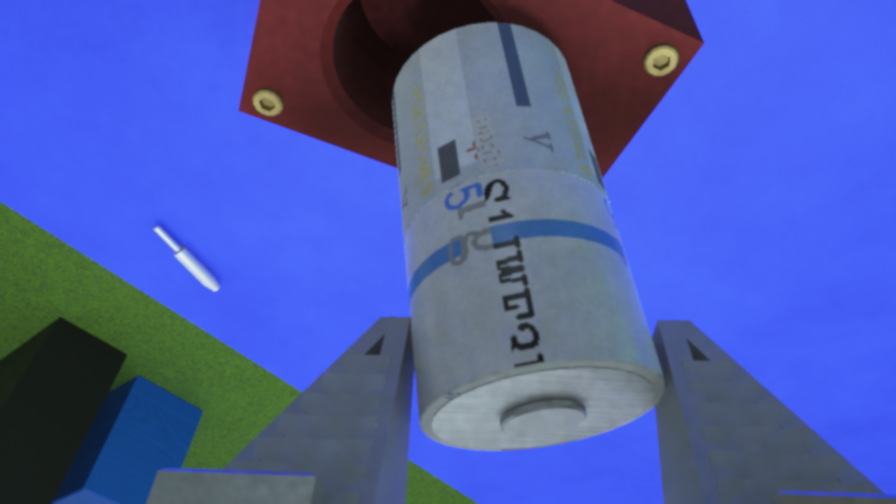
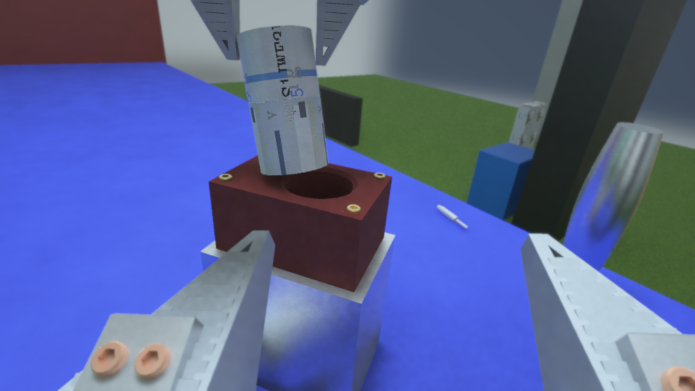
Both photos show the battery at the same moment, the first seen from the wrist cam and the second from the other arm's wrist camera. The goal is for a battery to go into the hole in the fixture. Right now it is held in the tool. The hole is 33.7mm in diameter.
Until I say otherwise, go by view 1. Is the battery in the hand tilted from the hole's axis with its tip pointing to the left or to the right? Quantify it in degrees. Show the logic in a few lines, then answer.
Tip at x=481, y=96
50 mm back along its center line: x=527, y=339
If it were straight, that would be at x=467, y=301
The difference has a component of 71.9 px to the right
At about 7.26 px/mm, that's 71.9 / 7.26 = 9.9 mm
Its back end leans asin(9.9 / 50) = 11° that way, so its tip points to the left
Final answer: 11° left
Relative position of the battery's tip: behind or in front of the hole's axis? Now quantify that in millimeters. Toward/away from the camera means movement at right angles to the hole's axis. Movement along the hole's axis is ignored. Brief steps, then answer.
View 1: tip at x=481, y=96, hole at x=418, y=68
View 2: tip at x=295, y=167, hole at x=319, y=181
Let g be the gap along the axis, d the offset away from view 1's camera, and s the offset to the right in view 1
s ≈ 12.4 mm
In view 1 it looks 2.4 mm out along the axis: 0.5 g + 0.86 d - 0.08 s = 2.4
In view 2 it looks 6.2 mm out along the axis: 0.91 g + 0.41 d + 0.06 s = 6.2
Solving: g = 5.7 mm, d = 0.6 mm
Final answer: 0.6 mm behind
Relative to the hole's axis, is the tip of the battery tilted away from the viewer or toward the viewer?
toward
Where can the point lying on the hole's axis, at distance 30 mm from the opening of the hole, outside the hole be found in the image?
x=398, y=164
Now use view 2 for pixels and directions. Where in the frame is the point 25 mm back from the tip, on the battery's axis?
x=287, y=115
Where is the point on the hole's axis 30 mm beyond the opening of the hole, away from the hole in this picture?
x=321, y=121
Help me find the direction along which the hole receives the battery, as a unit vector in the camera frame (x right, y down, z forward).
[-0.07, 0.89, 0.45]
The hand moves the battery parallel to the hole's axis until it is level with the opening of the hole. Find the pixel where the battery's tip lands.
x=295, y=178
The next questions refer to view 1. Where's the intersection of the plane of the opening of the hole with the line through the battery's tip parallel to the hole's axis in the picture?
x=482, y=81
